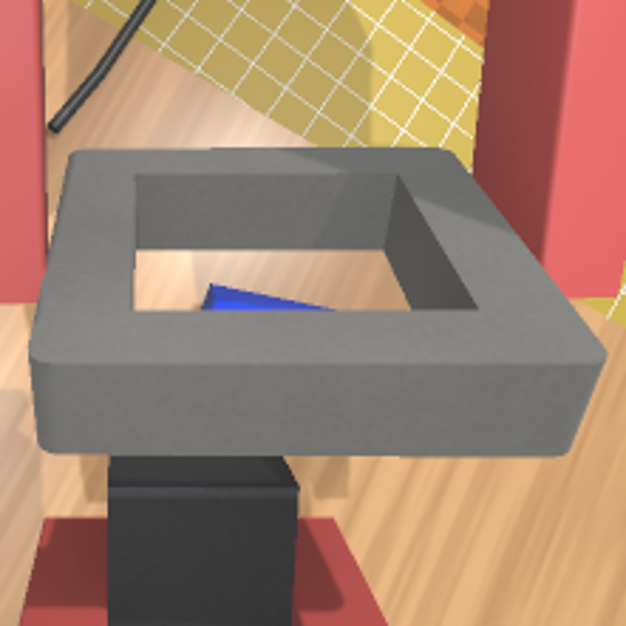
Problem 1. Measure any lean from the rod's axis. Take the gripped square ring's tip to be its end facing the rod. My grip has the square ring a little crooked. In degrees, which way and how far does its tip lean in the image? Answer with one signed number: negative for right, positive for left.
2°

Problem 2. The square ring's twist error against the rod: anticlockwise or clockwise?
The twist error is clockwise.

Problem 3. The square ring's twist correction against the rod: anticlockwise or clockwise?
The twist correction is anticlockwise.

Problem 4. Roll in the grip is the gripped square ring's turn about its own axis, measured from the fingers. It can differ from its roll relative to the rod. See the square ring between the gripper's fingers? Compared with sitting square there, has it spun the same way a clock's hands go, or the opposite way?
It has spun the same way as a clock's hands, by 5°.

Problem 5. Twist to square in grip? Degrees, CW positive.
-5°

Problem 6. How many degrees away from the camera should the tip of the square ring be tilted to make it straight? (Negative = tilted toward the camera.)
-21°

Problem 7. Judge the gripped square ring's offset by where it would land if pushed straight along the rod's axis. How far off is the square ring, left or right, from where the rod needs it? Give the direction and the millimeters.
8.5 mm right

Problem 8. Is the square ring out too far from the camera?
No
